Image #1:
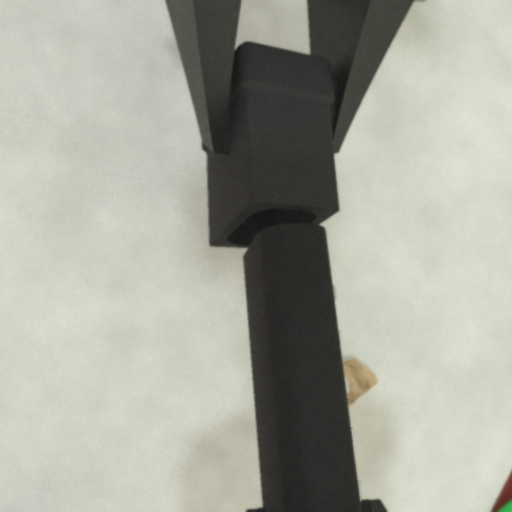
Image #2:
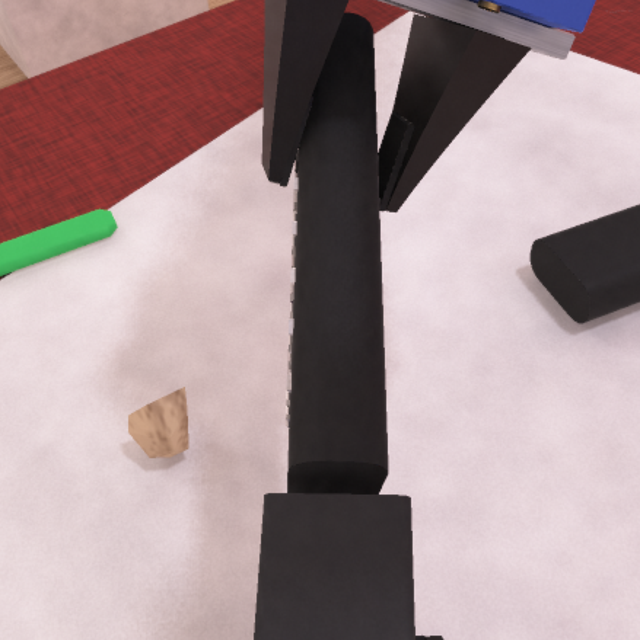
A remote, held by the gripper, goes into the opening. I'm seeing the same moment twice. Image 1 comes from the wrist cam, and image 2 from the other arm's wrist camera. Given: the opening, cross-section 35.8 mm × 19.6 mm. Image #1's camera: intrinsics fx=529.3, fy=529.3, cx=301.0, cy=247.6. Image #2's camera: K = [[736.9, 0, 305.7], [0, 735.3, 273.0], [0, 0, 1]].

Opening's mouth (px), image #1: [269, 229]
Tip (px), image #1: [282, 244]
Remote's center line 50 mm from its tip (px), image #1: [300, 427]
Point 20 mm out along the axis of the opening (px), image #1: [273, 295]
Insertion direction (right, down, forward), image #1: [-0.07, -0.96, 0.26]
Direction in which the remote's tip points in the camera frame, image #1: [-0.11, -0.95, 0.29]
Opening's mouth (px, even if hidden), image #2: [343, 523]
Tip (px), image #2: [334, 485]
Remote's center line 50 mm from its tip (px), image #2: [335, 266]
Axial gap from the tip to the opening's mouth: 6.0 mm
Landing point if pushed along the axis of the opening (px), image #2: [334, 516]
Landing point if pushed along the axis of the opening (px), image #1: [280, 224]
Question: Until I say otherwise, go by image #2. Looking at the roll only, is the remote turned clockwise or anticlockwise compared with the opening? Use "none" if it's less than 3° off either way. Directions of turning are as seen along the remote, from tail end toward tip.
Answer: Anticlockwise
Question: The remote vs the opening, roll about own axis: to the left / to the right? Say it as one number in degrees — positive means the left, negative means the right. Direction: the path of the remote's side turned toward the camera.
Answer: -8
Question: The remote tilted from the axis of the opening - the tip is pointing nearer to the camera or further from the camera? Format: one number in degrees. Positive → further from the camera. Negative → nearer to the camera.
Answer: 2
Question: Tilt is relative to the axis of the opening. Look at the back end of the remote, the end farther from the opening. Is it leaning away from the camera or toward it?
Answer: Toward it
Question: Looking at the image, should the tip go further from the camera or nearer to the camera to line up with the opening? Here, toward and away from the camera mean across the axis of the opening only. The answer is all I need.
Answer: Further
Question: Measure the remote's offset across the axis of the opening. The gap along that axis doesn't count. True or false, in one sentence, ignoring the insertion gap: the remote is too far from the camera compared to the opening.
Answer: False, it is not too far from the camera.
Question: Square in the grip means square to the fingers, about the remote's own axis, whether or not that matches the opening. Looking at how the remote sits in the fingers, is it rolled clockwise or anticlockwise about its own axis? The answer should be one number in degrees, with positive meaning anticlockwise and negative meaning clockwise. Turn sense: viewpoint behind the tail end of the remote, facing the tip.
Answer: -17
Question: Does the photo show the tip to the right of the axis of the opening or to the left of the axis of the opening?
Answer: Left
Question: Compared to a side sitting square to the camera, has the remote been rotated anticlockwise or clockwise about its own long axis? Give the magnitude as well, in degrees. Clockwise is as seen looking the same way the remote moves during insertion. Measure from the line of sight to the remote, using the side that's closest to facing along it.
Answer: Anticlockwise, 3°
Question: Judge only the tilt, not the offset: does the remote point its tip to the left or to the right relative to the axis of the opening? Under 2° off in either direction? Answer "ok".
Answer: ok
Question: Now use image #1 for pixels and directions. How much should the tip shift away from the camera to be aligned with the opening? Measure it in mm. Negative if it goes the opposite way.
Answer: 4.0
